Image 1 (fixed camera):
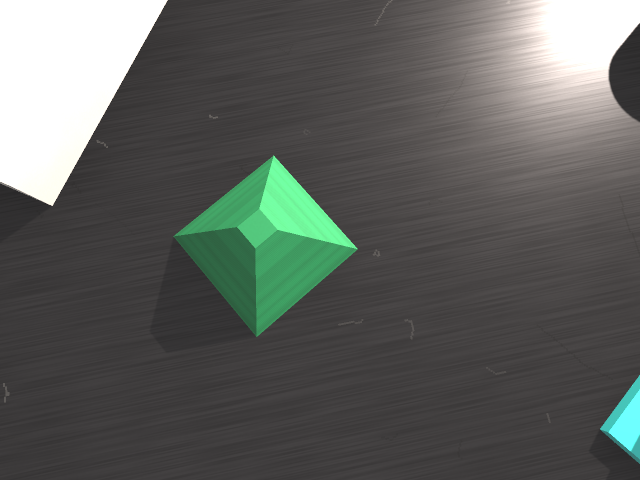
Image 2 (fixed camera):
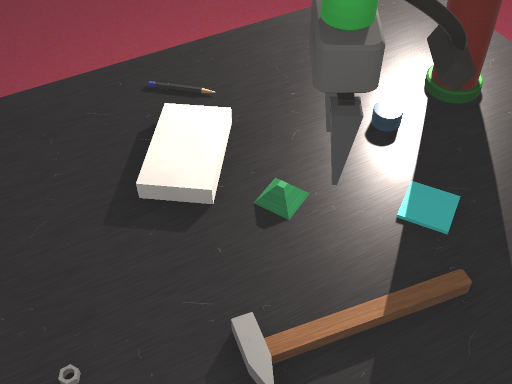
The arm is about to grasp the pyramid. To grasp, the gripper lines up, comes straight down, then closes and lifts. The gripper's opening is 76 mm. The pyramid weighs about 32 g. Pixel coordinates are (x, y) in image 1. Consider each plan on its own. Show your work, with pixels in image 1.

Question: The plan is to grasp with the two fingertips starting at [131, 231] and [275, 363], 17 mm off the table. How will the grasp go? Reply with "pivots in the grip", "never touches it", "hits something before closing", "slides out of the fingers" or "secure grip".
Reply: Way in: clear.
Between the pads: nothing. They close 14 mm to the side of it.
Answer: never touches it

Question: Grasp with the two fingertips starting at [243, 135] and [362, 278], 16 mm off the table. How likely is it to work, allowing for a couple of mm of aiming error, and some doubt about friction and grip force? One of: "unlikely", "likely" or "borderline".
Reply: Way in: clear.
Between the pads: nothing. They close 2 mm to the side of it.
Answer: unlikely
